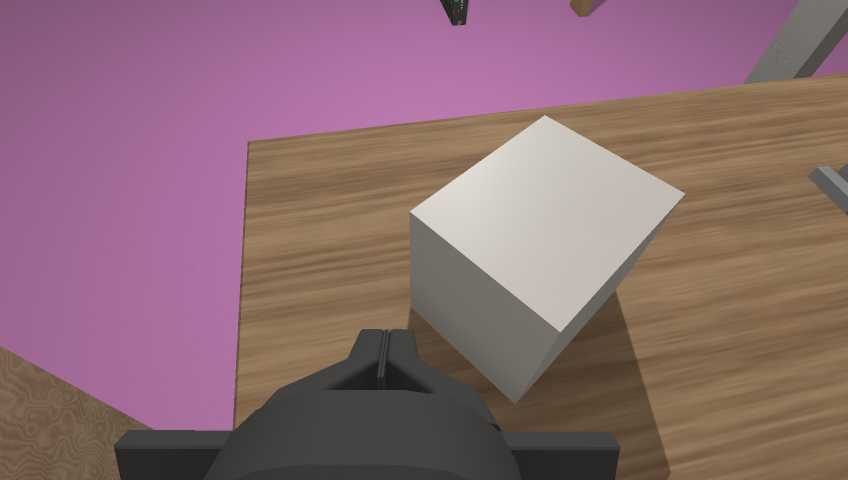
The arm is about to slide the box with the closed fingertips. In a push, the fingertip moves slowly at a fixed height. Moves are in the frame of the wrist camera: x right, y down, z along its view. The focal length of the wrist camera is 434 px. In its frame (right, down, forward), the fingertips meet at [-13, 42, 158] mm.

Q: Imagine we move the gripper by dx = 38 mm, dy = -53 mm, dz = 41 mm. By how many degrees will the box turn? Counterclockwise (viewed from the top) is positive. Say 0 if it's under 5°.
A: -19

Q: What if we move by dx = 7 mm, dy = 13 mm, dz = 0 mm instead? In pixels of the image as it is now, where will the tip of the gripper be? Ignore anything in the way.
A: [405, 390]

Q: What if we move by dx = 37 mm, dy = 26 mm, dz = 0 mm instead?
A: [489, 426]

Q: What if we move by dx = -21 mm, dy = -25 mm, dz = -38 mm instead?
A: [301, 302]

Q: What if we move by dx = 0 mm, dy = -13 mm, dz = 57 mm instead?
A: [397, 298]
